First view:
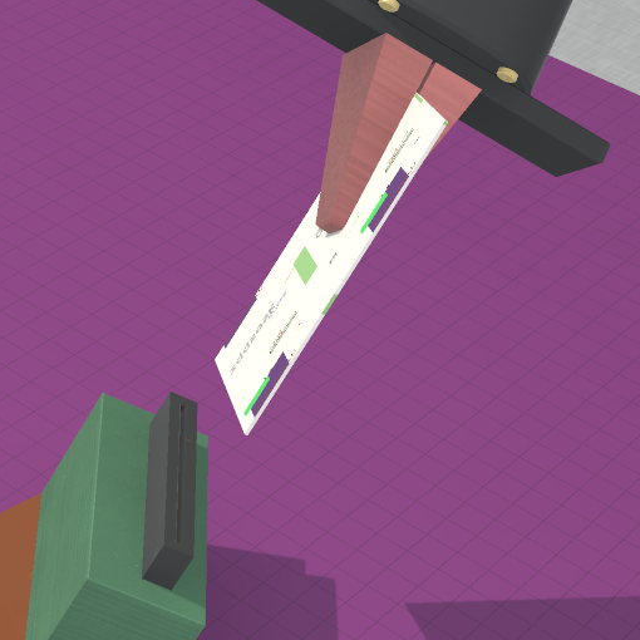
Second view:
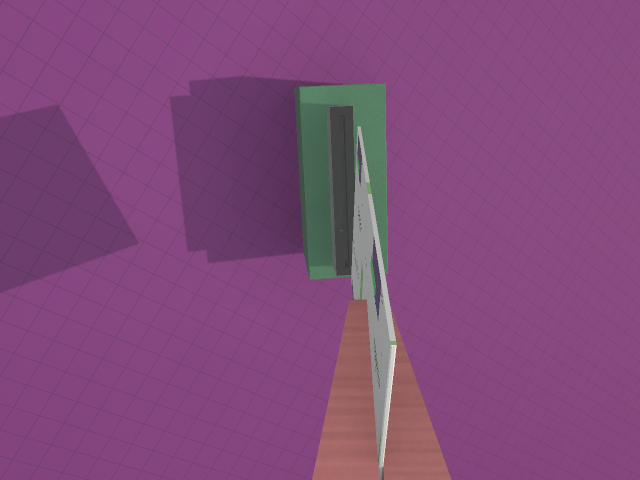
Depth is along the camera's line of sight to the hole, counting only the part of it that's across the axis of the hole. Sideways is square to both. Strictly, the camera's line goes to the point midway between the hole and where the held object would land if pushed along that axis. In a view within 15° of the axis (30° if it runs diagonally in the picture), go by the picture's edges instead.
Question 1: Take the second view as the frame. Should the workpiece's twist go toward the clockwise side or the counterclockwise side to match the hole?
counterclockwise
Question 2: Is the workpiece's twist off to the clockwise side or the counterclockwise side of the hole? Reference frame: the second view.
clockwise
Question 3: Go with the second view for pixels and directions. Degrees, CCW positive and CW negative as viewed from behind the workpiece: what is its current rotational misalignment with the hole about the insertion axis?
-2°
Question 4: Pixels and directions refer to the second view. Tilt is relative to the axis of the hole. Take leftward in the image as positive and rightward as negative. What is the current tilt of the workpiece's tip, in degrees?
-5°
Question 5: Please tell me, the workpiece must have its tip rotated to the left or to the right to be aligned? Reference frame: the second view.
To the left.
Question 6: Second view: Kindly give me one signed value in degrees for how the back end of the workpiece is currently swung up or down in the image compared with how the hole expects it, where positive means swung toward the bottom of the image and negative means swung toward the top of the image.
+19°
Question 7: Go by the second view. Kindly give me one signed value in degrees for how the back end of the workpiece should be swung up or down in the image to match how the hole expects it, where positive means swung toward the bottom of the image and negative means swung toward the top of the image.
-19°
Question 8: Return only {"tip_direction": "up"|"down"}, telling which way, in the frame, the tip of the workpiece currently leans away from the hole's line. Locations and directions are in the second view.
{"tip_direction": "up"}
